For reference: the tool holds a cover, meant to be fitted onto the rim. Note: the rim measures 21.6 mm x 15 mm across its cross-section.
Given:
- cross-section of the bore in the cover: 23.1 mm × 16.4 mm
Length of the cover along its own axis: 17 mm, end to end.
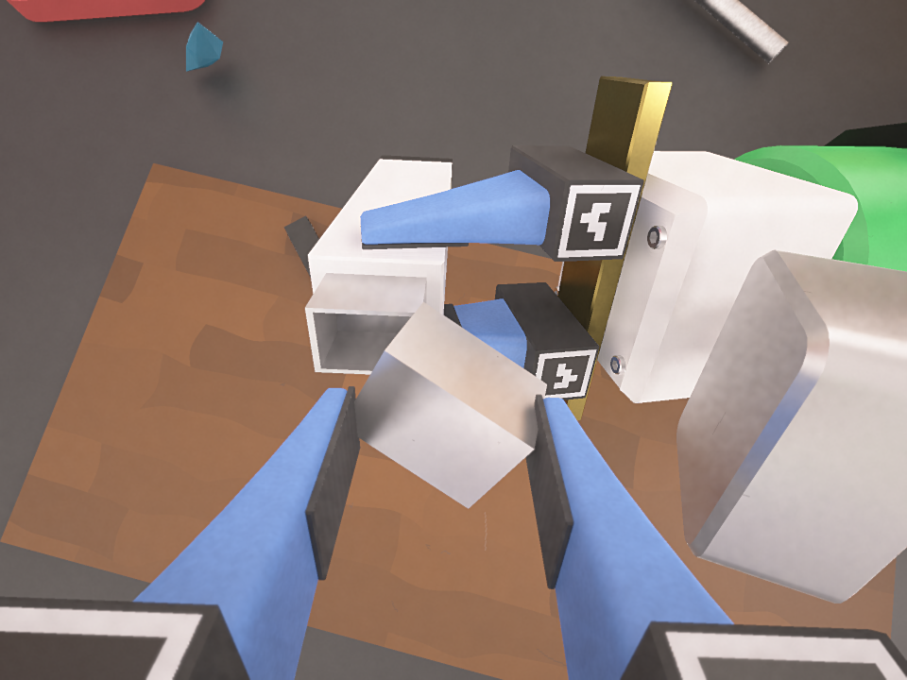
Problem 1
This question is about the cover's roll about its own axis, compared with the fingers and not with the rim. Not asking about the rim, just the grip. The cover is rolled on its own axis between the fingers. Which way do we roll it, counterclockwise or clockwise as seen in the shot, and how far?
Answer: Counterclockwise, 27°
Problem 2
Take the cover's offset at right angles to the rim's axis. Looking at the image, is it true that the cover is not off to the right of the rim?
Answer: No
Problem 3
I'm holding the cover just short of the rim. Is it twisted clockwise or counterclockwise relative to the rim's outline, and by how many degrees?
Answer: Clockwise, 27 degrees.
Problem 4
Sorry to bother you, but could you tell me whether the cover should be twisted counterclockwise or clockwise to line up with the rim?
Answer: Counterclockwise
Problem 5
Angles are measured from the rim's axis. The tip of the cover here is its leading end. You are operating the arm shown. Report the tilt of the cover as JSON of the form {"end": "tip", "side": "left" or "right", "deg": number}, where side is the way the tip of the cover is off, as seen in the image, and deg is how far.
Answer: {"end": "tip", "side": "right", "deg": 16}
